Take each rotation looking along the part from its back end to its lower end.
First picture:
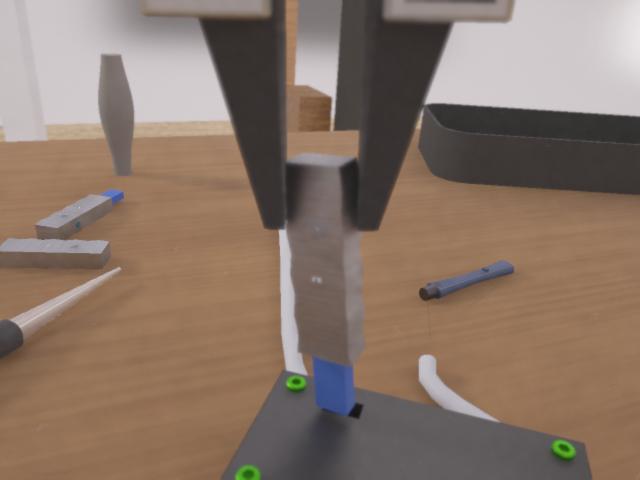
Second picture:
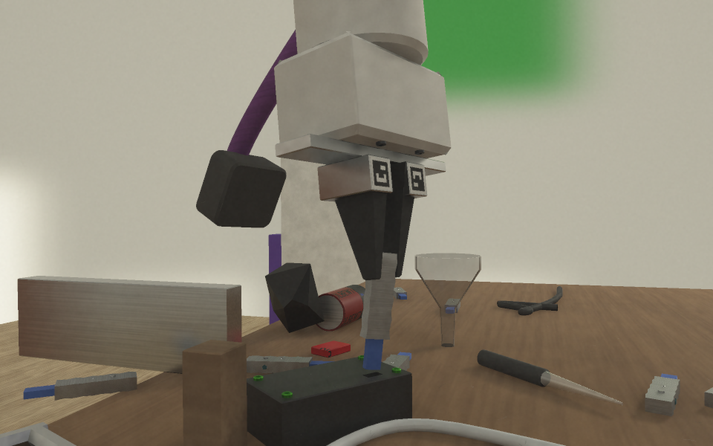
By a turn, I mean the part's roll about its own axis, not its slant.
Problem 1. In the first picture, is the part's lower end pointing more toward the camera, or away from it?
Away
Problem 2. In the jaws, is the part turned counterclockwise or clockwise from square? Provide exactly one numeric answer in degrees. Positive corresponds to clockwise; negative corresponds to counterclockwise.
29.7
